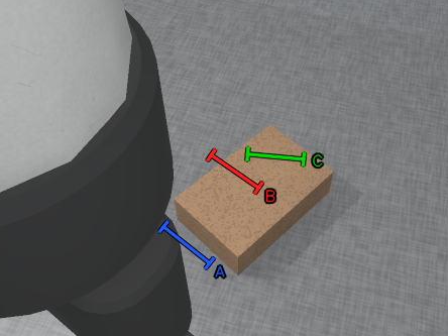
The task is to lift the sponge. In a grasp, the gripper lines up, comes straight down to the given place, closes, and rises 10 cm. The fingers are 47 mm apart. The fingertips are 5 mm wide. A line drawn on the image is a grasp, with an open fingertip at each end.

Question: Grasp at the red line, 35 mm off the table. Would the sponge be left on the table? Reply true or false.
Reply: true
